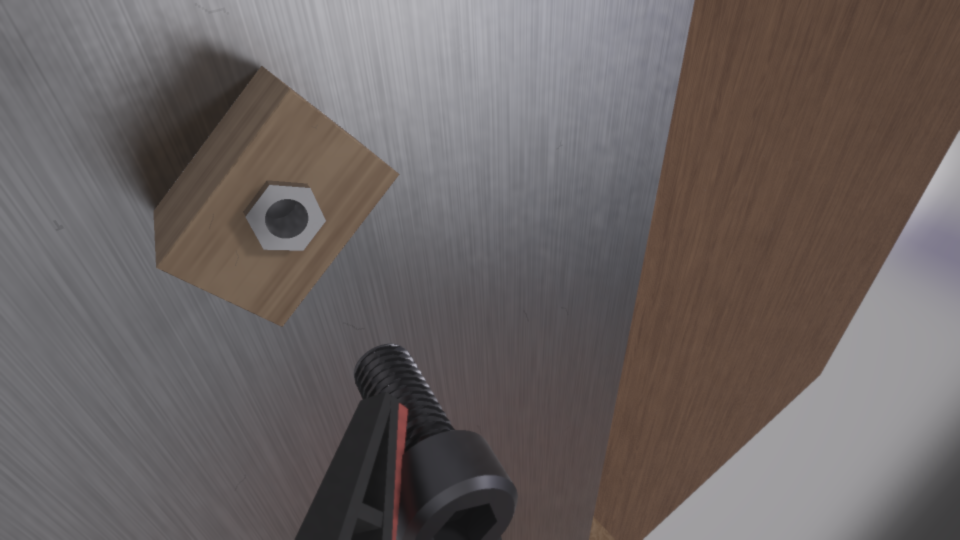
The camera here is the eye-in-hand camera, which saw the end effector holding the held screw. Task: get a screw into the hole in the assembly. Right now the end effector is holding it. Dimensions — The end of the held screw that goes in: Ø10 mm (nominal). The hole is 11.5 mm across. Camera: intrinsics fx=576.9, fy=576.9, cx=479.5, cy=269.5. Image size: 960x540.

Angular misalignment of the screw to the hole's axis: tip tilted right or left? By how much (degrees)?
right, 3°
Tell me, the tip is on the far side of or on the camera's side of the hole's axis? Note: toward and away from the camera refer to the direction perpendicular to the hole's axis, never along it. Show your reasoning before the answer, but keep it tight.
Tip at (382, 367), hole at (287, 219)
Gap along the axis ≈ 80.1 mm
Pushed straight in, it lands at (285, 205)
Its miss has a component of 13.1 px towards the camera
Scale that way ≈ 3.5 px/mm
Offset = 13.1 / 3.5 = 3.7 mm
Final answer: camera's side
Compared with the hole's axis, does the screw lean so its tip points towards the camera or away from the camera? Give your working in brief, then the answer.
Tip at (382, 367)
30 mm back along its center line: (458, 516)
If it were straight, that would be at (463, 502)
The difference has a component of 9.4 px away from the camera
At about 5.02 px/mm, that's 9.4 / 5.02 = 1.9 mm
Its tail end leans asin(1.9 / 30) = 4° that way, so its tip points towards the camera
Final answer: towards
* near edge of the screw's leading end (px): (371, 347)
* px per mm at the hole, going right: 3.8
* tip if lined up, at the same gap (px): (383, 387)
